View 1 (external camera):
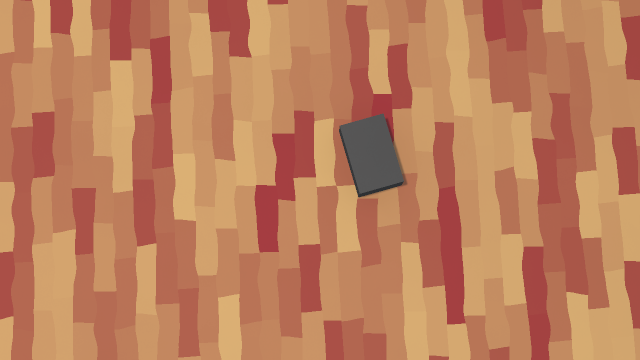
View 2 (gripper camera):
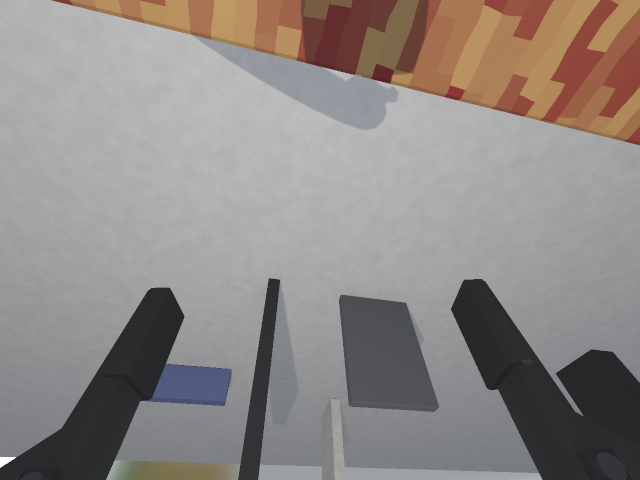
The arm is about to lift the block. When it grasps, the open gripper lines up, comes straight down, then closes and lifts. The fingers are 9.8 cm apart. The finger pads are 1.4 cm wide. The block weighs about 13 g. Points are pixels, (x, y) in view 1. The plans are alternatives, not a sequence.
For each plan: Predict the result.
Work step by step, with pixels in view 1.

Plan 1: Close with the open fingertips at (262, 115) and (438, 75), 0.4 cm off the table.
Way in: clear.
Between the pads: nothing. They close 0.9 cm to the side of it.
Answer: The fingers miss it, and close on air.

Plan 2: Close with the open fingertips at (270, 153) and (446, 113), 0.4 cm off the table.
Way in: clear.
The fingers overlap it by 1.2 cm from their tips.
Width at the pads: 2.4 cm
Once gripped, the pads press on it head-on.
Weight: about 13 g
Center of mass: (370, 155), 1.5 cm horizontally from the middle of where it's gripped
The pads can hold that.
Answer: It's held firmly, and lifts cleanly.

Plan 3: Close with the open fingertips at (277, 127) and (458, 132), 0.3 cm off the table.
Way in: clear.
The fingers overlap it by 1.2 cm from their tips.
Width at the pads: 2.6 cm
Once gripped, the pads press on it about 10° from head-on.
Weight: about 13 g
Center of mass: (370, 155), 1.5 cm horizontally from the middle of where it's gripped
The pads can hold that.
Answer: It's held firmly, and lifts cleanly.

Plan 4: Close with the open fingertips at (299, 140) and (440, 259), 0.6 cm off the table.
Way in: clear.
The fingers overlap it by 1.0 cm from their tips.
They meet a corner or a slope.
That's too steep for friction to hold.
Answer: It slips out as the fingers close.

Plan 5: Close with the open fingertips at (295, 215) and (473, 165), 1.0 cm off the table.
Way in: clear.
The fingers overlap it by 0.5 cm from their tips.
Width at the pads: 2.4 cm
Once gripped, the pads press on it head-on.
Weight: about 13 g
Center of mass: (370, 155), 1.7 cm horizontally from the middle of where it's gripped
The pads can hold that.
Answer: It's held firmly, and lifts cleanly.

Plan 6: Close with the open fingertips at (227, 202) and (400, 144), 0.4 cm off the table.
Way in: clear.
The fingers overlap it by 1.2 cm from their tips.
Width at the pads: 2.3 cm
Once gripped, the pads press on it head-on.
Weight: about 13 g
Center of mass: (370, 155), 0.1 cm horizontally from the middle of where it's gripped
The pads can hold that.
Answer: It's held firmly, and lifts cleanly.
